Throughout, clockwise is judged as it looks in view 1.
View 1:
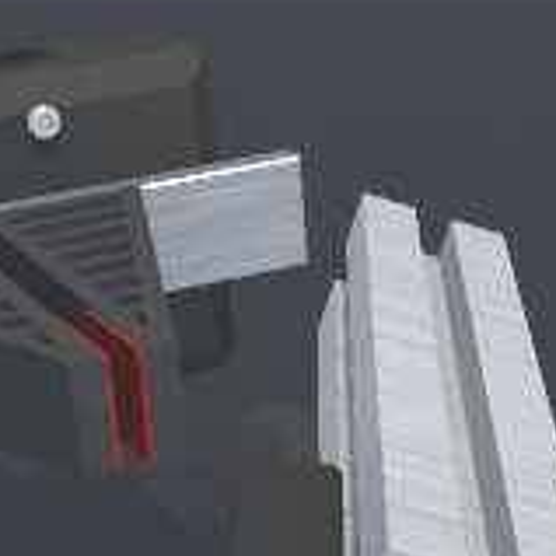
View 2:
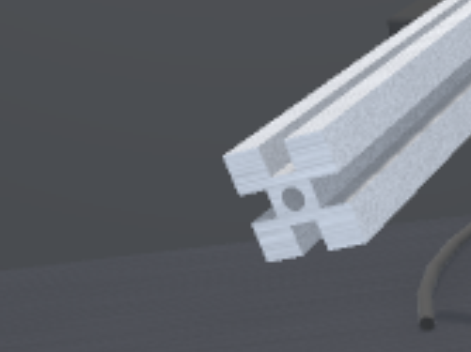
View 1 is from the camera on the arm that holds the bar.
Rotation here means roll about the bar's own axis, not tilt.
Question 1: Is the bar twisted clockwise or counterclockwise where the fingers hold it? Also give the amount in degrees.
14° clockwise
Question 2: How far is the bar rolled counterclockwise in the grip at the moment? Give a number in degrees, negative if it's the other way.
-14
